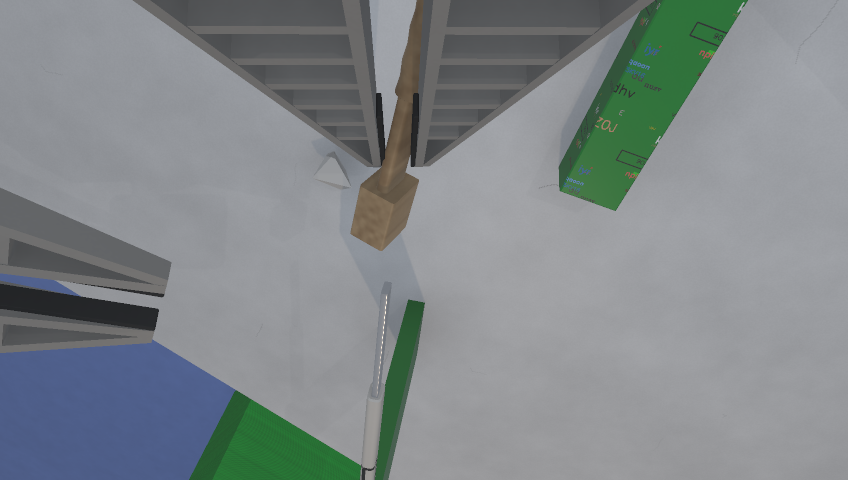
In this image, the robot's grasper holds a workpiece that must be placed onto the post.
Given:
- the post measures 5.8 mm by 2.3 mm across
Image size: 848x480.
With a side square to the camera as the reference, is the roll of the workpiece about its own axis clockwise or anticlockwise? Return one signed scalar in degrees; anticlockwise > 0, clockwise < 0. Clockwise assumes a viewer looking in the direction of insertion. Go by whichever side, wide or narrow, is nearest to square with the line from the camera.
-22
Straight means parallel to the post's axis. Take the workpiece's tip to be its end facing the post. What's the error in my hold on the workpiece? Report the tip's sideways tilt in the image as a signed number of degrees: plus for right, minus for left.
-7°
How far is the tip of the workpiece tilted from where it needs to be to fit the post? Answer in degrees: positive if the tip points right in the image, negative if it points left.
-7°
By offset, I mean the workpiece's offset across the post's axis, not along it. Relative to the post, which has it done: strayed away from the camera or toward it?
away
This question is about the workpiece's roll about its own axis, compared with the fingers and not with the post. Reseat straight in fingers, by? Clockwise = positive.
-31°
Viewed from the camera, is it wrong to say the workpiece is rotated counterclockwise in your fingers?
Yes
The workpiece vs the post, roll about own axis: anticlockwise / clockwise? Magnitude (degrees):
Clockwise, 18°
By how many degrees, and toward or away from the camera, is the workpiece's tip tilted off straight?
5 degrees, away from the camera.
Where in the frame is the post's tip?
(386, 287)
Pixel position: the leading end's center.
(378, 230)
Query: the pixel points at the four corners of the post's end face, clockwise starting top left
(384, 281), (392, 282), (388, 294), (380, 293)
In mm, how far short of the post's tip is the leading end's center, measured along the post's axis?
20.7 mm
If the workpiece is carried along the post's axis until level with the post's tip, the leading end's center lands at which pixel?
(373, 285)
